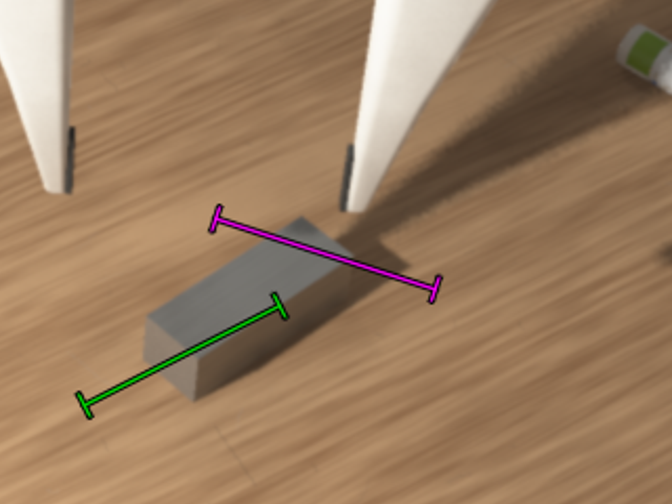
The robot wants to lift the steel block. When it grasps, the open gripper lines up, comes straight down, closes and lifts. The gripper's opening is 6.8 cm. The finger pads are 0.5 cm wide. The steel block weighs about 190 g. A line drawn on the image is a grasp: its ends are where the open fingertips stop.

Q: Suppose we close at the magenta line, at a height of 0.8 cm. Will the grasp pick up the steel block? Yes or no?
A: No
